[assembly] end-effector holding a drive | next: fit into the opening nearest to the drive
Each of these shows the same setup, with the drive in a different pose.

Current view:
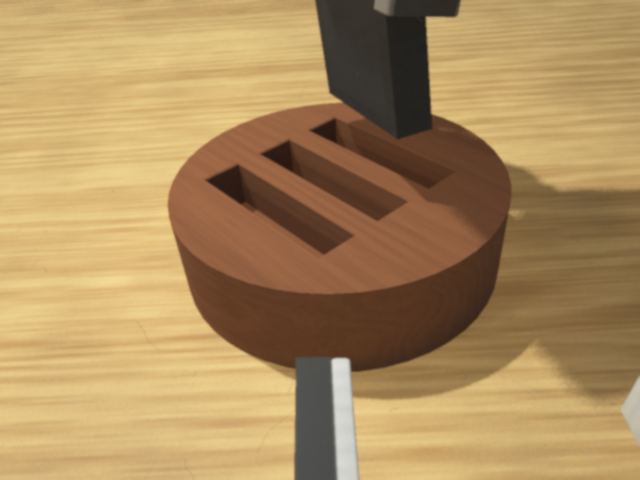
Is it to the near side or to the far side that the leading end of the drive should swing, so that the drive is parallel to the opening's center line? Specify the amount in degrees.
far side, 6 deg
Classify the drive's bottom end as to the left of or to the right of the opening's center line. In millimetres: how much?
left, 1 mm
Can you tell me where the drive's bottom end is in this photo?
[375, 109]

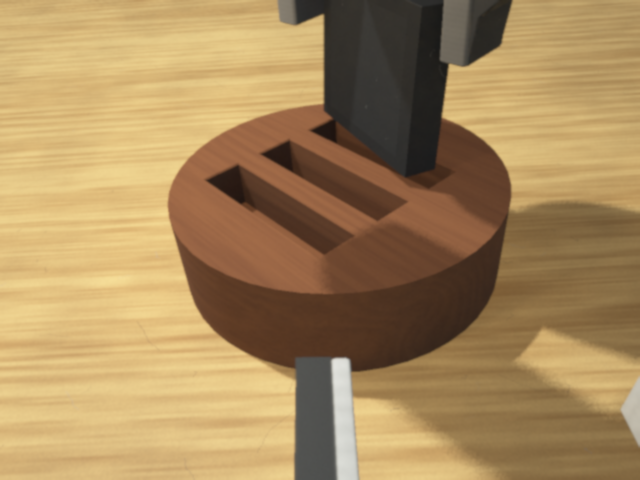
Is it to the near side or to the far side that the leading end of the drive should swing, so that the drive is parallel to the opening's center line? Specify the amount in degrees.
far side, 2 deg
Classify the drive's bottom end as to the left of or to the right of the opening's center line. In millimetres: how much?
left, 1 mm
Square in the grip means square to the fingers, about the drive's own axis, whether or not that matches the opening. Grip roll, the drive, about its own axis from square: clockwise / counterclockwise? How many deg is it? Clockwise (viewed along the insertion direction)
clockwise, 20 deg
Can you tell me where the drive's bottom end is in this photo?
[374, 137]

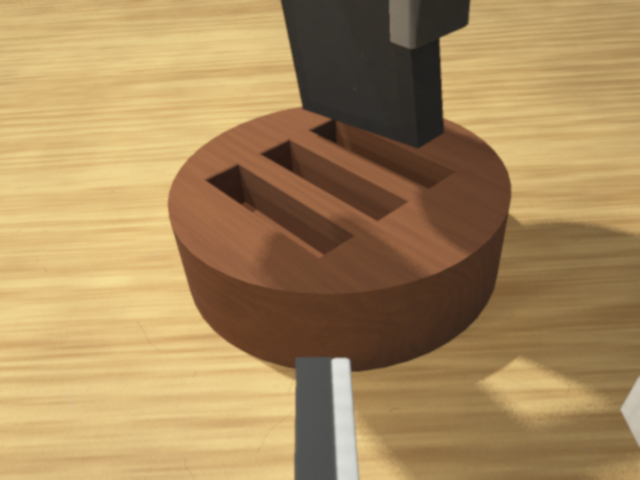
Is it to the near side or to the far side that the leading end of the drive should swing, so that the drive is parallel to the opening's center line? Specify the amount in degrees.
far side, 2 deg
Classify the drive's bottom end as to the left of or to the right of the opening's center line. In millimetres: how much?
left, 4 mm
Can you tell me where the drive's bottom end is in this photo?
[367, 120]

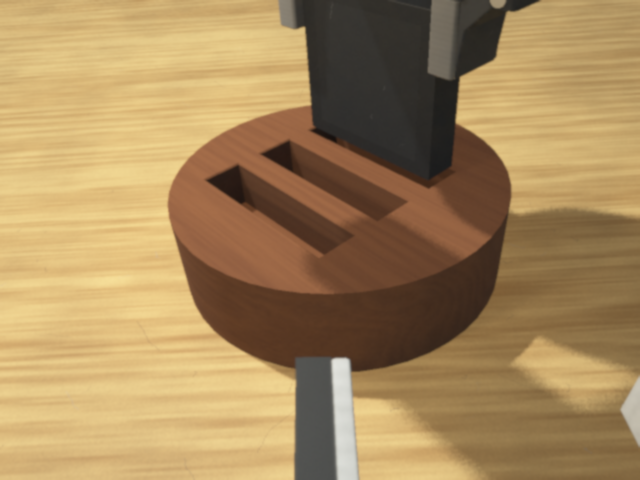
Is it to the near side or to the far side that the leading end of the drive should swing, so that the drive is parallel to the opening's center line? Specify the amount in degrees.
0 deg
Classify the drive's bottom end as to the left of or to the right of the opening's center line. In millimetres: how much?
0 mm
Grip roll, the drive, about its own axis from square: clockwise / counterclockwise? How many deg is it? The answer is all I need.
0 deg
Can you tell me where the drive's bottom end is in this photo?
[377, 144]
